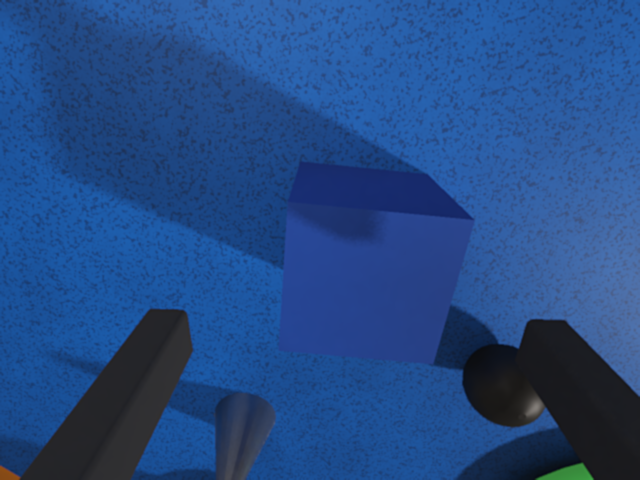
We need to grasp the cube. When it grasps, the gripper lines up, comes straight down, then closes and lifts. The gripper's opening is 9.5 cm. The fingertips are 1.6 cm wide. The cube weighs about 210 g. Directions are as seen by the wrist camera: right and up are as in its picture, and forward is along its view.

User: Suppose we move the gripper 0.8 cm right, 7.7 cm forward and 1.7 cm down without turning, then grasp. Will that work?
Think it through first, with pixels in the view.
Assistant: Open fingertips: [260, 325] and [450, 330]
Their height above the table: 2.5 cm
Way in: clear.
Between the pads: nothing. They close 0.3 cm to the side of it.
Answer: No

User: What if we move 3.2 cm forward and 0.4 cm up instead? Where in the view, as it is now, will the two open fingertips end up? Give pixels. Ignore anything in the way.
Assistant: [221, 297] and [472, 304]

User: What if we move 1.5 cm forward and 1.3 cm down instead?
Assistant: [208, 355] and [492, 363]

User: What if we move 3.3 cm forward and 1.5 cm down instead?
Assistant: [222, 348] and [470, 355]

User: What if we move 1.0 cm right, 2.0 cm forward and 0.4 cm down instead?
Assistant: [239, 325] and [514, 333]

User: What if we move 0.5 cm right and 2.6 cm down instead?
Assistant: [208, 417] and [534, 426]

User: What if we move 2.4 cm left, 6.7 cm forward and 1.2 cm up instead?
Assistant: [191, 270] and [391, 275]

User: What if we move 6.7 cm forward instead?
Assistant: [241, 294] and [441, 300]
